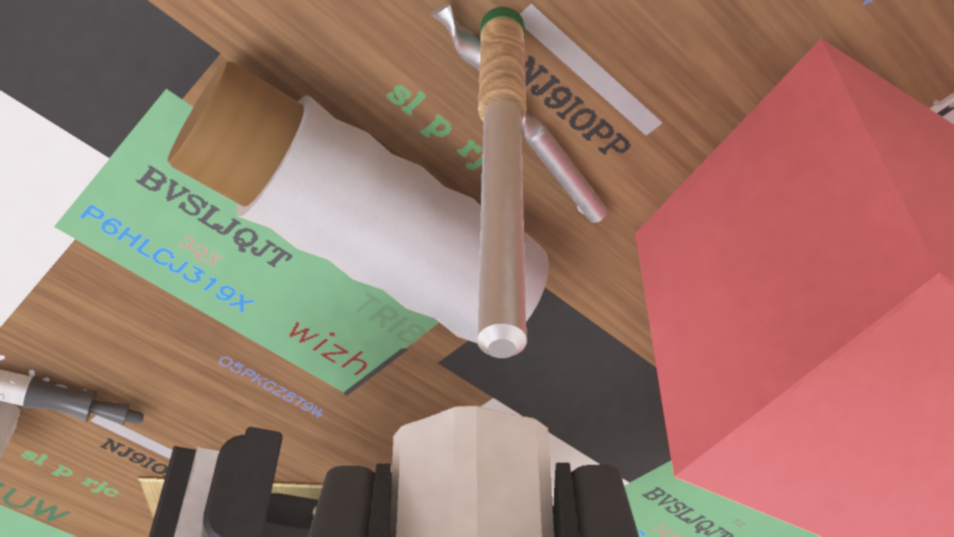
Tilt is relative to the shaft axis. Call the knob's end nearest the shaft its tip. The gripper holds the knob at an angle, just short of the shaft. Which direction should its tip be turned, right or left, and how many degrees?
Right, 2 degrees
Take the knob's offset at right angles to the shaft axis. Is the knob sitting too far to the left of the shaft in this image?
Yes
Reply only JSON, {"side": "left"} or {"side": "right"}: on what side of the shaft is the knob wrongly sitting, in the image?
{"side": "left"}
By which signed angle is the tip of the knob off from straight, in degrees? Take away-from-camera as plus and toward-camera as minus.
-10°
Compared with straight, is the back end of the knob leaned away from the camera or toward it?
Away from the camera
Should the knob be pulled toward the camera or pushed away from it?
pulled
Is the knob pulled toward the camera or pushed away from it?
pushed
